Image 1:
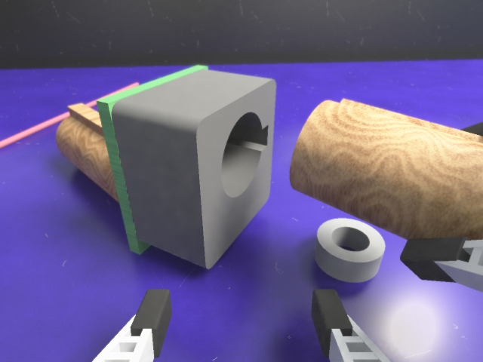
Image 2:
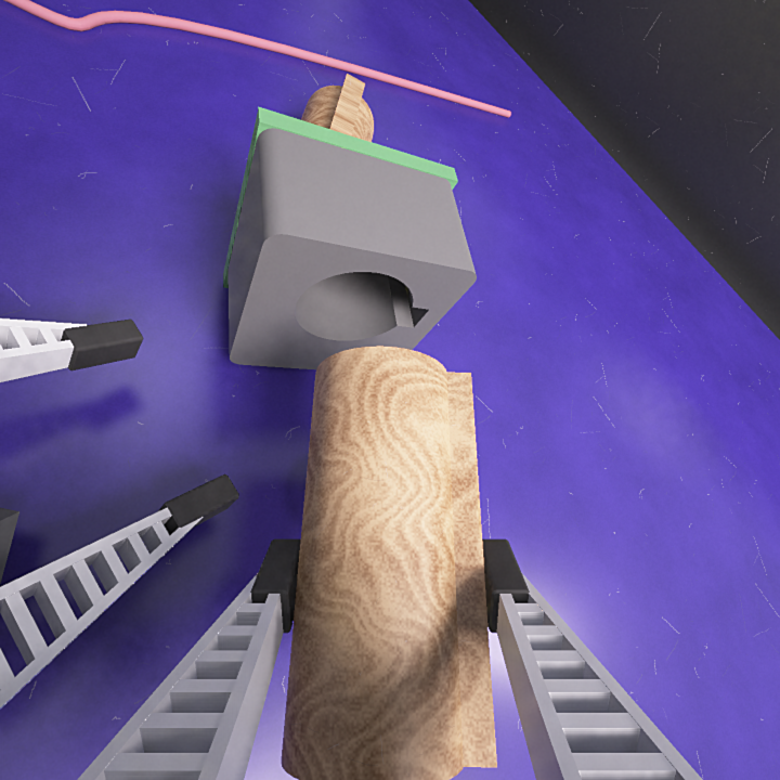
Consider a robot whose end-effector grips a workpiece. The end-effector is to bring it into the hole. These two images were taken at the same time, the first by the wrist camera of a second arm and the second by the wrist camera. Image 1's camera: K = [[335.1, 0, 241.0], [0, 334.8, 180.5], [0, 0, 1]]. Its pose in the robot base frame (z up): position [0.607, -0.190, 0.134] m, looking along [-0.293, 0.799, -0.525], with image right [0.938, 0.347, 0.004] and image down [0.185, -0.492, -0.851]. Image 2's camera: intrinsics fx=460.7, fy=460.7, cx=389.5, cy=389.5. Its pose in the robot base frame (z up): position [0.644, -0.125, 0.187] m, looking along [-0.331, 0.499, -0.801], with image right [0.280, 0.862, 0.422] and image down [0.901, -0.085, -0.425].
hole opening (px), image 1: (244, 155)
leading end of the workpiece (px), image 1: (314, 147)
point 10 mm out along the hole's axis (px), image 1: (261, 160)
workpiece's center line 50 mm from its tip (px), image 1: (435, 191)
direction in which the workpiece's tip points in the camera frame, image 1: [-0.79, -0.37, 0.48]
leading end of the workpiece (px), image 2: (381, 378)
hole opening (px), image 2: (354, 310)
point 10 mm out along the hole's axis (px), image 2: (358, 333)
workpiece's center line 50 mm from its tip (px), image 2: (378, 543)
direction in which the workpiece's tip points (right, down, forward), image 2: [0.01, -0.91, 0.41]
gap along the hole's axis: 3.55 cm
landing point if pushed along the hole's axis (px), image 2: (367, 287)
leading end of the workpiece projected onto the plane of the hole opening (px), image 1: (243, 131)

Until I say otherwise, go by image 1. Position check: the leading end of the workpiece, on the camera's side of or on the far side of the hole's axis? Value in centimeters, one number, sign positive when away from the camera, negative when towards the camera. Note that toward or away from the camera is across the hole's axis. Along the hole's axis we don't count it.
-0.71

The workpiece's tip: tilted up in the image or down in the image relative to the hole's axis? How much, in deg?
up, 7°

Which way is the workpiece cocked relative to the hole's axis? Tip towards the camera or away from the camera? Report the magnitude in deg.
away, 6°

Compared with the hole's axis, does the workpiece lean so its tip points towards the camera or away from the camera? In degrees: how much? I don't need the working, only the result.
away, 6°

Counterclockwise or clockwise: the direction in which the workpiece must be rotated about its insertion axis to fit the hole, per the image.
clockwise

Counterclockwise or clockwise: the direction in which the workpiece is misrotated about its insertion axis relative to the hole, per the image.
counterclockwise

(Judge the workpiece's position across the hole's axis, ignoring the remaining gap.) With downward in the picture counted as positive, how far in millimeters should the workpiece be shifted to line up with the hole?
+11.6 mm

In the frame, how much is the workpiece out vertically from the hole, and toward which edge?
11.6 mm, toward the top edge

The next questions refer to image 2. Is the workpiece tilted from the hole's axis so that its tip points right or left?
right

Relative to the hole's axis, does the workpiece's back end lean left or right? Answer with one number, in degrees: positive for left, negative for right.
10
